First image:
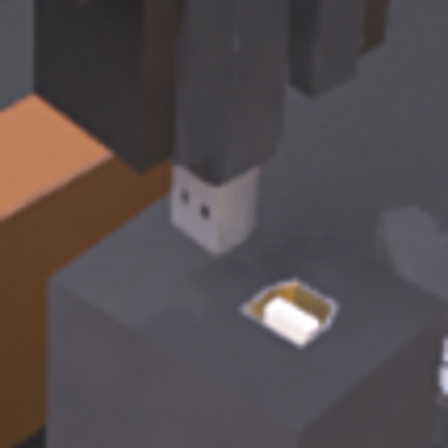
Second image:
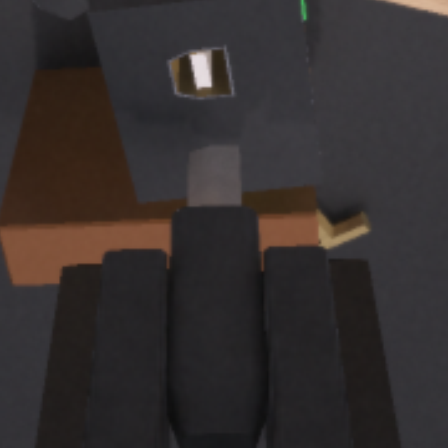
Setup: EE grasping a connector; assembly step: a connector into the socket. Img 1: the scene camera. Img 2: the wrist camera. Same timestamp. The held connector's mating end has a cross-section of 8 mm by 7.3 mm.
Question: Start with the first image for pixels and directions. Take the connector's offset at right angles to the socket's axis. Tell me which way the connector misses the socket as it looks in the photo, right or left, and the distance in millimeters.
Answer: Left, 10 millimeters

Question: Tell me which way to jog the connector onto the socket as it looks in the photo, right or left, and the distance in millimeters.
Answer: Right, 10 millimeters

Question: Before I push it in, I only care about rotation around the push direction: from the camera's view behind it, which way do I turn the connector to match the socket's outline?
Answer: Counterclockwise

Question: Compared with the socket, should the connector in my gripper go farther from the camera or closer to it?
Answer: It should go closer to the camera.
